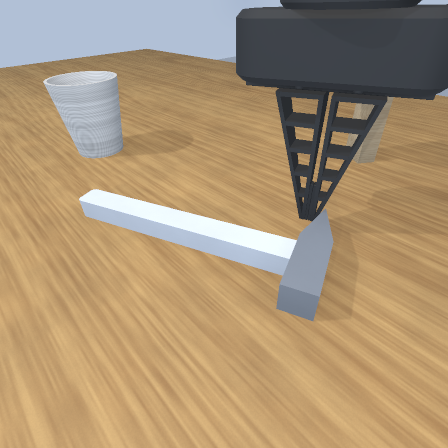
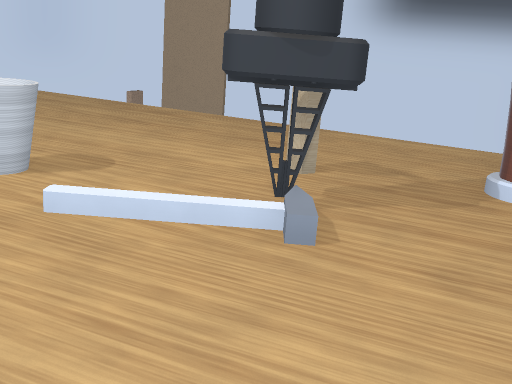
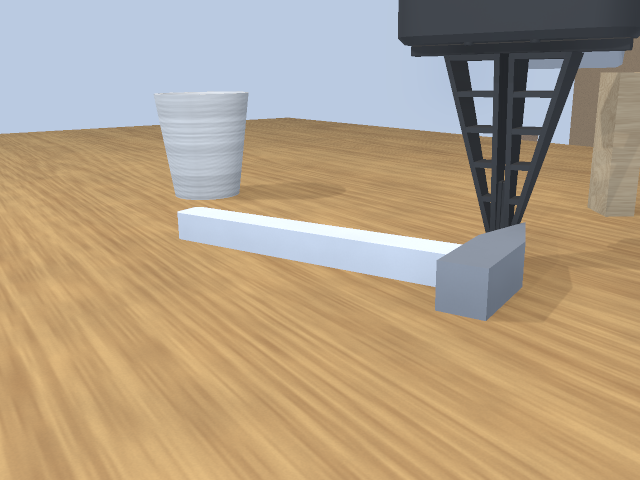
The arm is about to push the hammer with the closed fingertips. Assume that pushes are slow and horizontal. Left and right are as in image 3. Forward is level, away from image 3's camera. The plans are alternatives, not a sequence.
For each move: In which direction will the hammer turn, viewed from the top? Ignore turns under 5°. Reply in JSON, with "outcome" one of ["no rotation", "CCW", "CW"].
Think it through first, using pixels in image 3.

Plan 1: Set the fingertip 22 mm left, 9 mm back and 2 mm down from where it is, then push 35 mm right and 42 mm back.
Center of mass: (463, 264)
Path: (466, 248) to (556, 271)
Looking along the push, its line passes 28 mm left of the center of mass.
Pushing on the left turns it clockwise.
Answer: {"outcome": "CW"}

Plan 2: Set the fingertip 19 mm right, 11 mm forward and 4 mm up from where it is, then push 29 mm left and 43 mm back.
Center of mass: (463, 264)
Path: (528, 228) to (498, 249)
Looking along the push, its line passes 11 mm left of the center of mass.
Pushing on the left turns it clockwise.
Answer: {"outcome": "CW"}

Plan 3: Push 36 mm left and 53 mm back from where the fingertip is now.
Center of mass: (463, 264)
Path: (500, 240) to (457, 269)
Looking along the push, its line passes 2 mm left of the center of mass.
That leaves almost no lever to turn it.
Answer: {"outcome": "no rotation"}

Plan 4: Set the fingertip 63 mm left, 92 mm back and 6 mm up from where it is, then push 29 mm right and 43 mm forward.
Center of mass: (463, 264)
Path: (414, 285) to (460, 256)
Looking along the push, its line passes 1 mm right of the center of mass.
That leaves almost no lever to turn it.
Answer: {"outcome": "no rotation"}

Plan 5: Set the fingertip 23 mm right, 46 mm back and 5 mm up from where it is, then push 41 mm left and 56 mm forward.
Center of mass: (463, 264)
Path: (572, 253) to (465, 228)
Looking along the push, its line passes 42 mm right of the center of mass.
Pushing on the right turns it counterclockwise.
Answer: {"outcome": "CCW"}
